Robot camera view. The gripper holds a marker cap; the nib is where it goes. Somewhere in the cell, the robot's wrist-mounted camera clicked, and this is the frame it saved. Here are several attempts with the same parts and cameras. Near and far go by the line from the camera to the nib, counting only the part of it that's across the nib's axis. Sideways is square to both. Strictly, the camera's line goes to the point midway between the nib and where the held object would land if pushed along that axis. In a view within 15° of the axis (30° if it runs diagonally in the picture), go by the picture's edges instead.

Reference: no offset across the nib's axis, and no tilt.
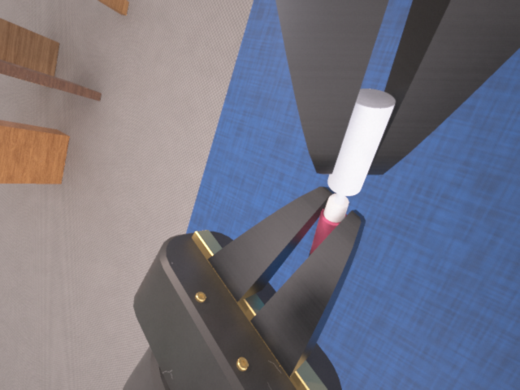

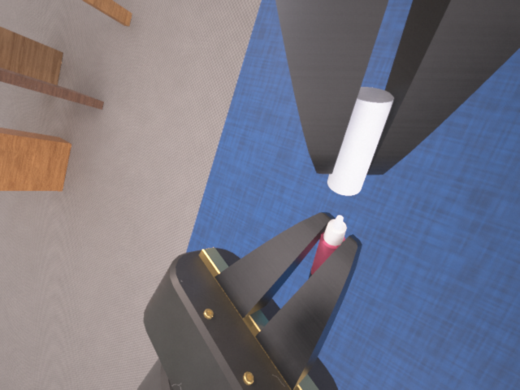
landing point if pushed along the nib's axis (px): (333, 216)
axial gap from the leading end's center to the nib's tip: 18.2 mm
